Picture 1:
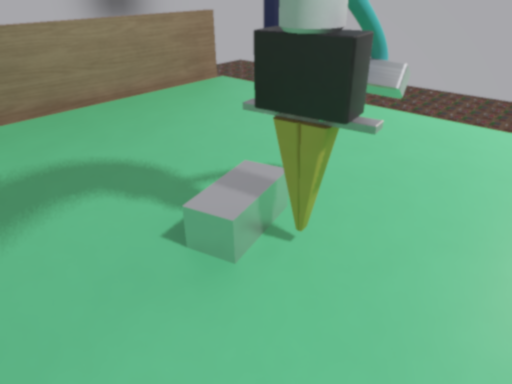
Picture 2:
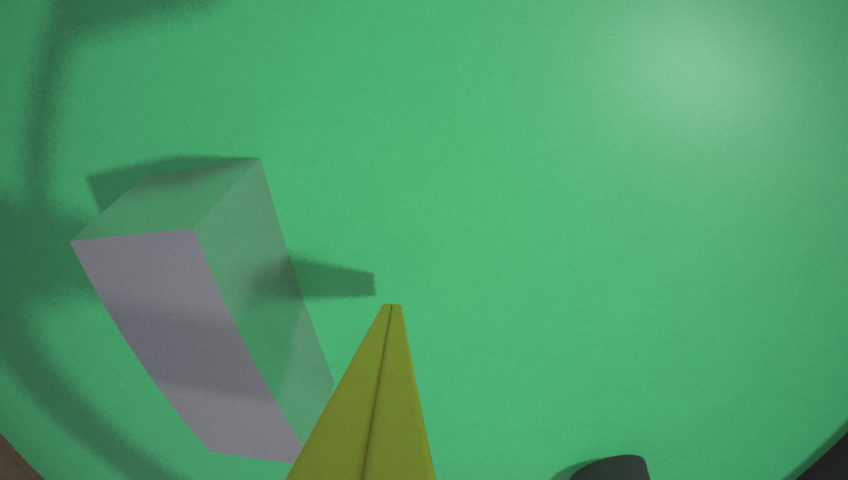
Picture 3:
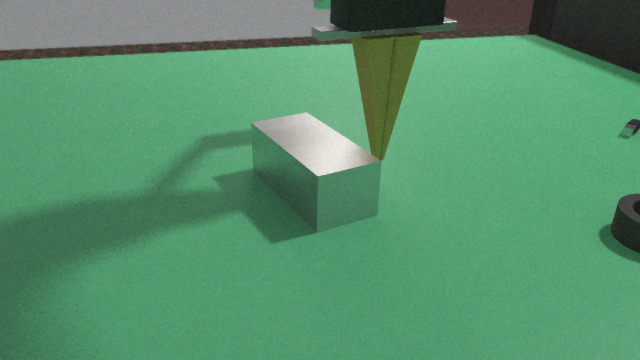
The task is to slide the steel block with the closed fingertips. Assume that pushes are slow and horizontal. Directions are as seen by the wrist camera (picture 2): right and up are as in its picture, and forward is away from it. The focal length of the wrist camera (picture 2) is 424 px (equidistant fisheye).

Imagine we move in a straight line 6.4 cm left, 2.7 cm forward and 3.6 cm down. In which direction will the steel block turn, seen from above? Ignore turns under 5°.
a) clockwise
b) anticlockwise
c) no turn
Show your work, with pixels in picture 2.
The push goes from [393, 313] to [241, 383].
In picture 2, it goes mostly left.
The center of mass is at [222, 330]. Projected to the push's height, it's at [230, 316].
The push's line passes below the center of mass.
Pushing left, below the center of mass, turns it clockwise.
Answer: a
